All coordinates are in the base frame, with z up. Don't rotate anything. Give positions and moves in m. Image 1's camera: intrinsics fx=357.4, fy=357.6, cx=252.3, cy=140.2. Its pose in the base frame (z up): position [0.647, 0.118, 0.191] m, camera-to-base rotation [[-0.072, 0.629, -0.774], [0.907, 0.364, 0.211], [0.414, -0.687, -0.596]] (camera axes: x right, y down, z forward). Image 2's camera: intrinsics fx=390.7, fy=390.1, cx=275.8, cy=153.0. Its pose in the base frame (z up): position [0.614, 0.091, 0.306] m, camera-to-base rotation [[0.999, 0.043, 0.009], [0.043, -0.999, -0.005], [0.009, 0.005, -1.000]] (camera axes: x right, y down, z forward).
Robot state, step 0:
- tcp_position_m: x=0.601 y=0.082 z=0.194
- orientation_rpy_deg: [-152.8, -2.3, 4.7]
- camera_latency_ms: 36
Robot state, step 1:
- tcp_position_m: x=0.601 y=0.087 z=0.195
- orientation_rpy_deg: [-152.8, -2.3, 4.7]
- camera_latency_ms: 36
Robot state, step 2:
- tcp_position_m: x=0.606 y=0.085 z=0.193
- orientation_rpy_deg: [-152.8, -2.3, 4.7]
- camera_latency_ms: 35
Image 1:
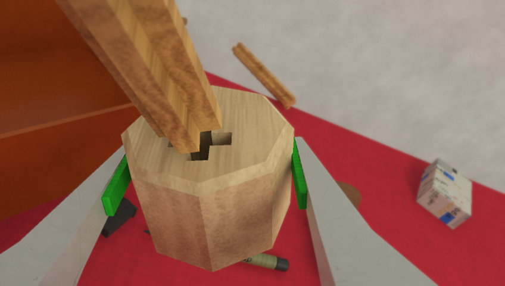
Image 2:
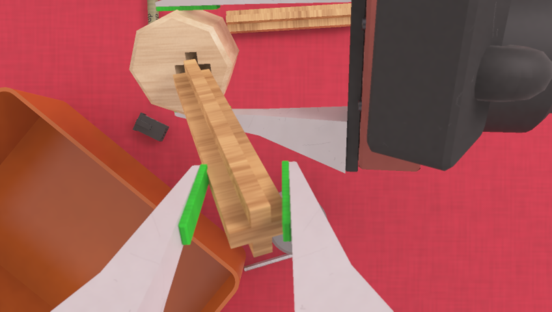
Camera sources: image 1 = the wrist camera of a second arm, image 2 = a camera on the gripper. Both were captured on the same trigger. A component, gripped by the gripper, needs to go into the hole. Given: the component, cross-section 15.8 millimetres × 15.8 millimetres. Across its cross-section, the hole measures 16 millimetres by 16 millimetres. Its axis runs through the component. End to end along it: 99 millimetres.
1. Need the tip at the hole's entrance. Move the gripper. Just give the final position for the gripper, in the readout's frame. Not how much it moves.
x=0.606 y=0.089 z=0.189
